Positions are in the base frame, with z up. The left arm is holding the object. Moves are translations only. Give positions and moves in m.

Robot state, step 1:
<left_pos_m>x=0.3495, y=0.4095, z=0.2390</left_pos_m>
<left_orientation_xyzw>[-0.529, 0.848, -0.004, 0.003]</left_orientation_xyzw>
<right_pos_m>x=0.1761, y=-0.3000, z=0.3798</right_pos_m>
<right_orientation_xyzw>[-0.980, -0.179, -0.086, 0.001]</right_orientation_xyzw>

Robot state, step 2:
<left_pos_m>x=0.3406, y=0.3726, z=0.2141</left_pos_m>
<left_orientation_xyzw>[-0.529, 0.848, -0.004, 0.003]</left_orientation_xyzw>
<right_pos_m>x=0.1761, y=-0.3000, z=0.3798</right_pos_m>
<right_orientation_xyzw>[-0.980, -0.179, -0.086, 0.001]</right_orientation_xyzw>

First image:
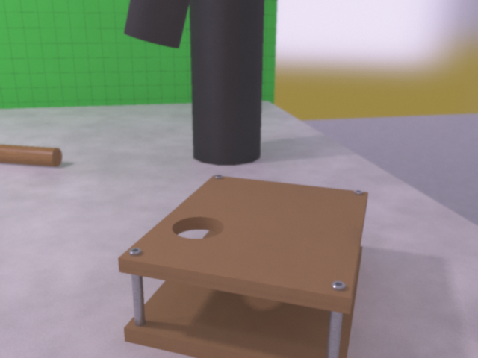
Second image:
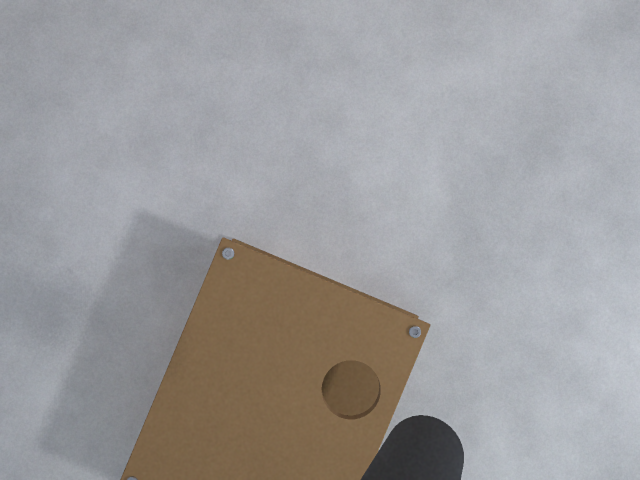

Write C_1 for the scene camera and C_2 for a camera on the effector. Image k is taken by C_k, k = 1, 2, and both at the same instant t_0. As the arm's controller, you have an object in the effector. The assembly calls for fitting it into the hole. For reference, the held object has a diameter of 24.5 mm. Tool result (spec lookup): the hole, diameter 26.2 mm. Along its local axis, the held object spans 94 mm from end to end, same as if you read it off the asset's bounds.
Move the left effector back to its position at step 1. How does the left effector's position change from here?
x=0.0089, y=0.0369, z=0.0249
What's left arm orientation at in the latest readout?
[-0.529, 0.848, -0.004, 0.003]
